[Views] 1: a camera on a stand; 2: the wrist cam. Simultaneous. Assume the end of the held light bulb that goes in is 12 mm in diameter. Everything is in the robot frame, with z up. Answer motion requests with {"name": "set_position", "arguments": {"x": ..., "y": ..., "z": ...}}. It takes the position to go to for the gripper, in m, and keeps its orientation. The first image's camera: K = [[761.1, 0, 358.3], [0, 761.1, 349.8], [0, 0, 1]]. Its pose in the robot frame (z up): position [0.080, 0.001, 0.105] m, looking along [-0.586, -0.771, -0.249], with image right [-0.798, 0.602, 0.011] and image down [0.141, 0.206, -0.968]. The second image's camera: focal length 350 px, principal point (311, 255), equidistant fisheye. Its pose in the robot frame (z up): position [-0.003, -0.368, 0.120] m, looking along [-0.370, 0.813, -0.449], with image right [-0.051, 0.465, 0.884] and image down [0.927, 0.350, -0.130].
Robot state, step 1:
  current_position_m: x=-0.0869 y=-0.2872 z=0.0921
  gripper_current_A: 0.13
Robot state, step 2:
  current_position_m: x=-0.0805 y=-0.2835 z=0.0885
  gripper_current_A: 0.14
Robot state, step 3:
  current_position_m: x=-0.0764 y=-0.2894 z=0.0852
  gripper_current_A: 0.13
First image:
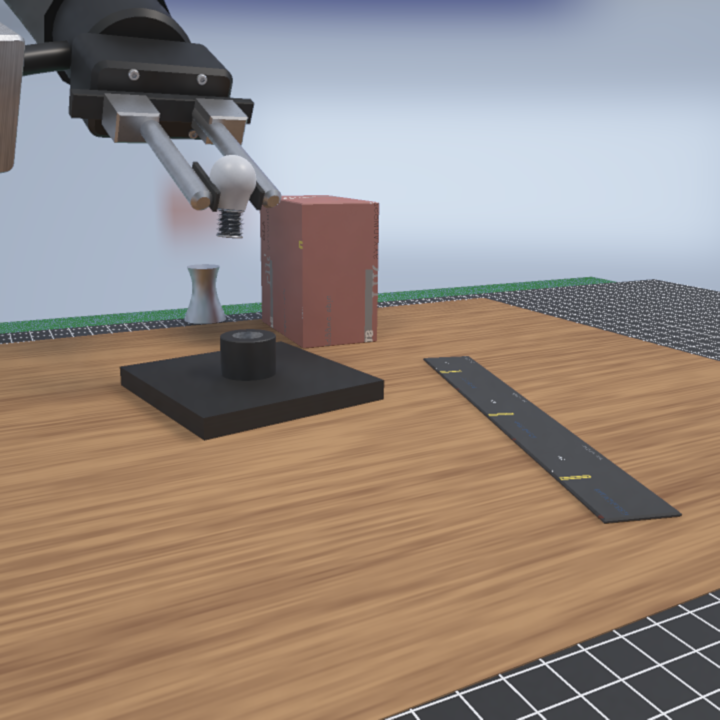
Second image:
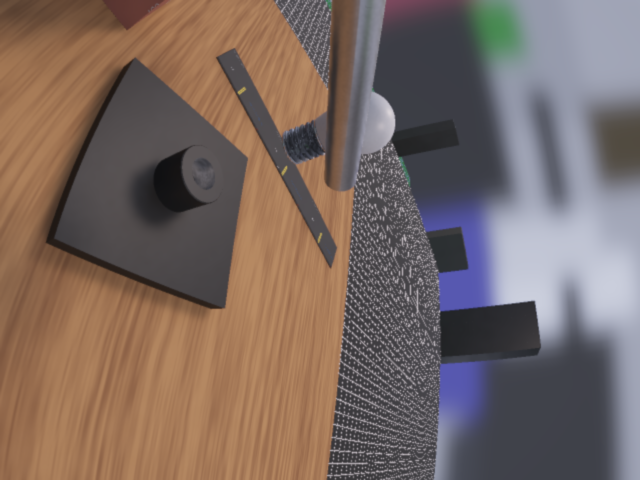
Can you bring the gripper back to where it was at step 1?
{"name": "set_position", "arguments": {"x": -0.0869, "y": -0.2872, "z": 0.0921}}
